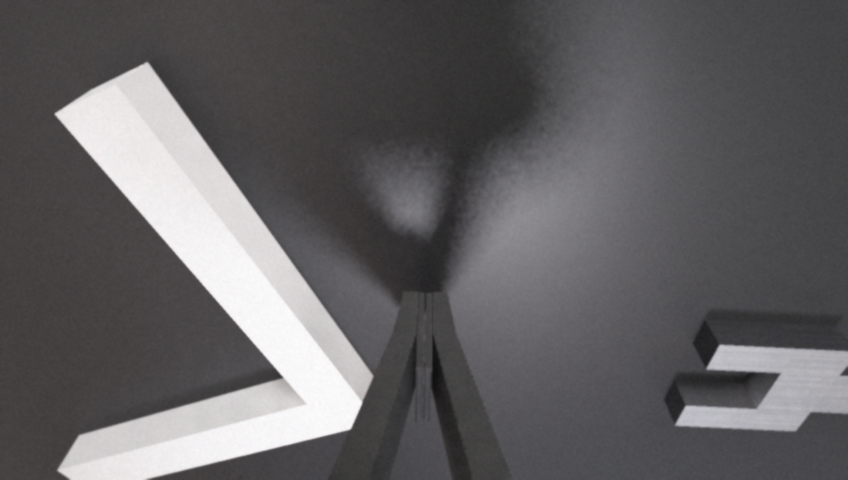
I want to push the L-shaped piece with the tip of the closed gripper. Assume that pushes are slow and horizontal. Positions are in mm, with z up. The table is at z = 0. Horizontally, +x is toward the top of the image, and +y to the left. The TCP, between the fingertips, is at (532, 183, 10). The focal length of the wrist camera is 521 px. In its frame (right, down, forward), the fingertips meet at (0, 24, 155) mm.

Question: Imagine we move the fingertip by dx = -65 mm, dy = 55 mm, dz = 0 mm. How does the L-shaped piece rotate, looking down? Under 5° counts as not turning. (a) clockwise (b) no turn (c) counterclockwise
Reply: a

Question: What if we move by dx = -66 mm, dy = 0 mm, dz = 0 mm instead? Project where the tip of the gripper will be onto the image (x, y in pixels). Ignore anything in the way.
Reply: (424, 446)

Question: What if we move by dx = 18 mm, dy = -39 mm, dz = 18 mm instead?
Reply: (580, 319)
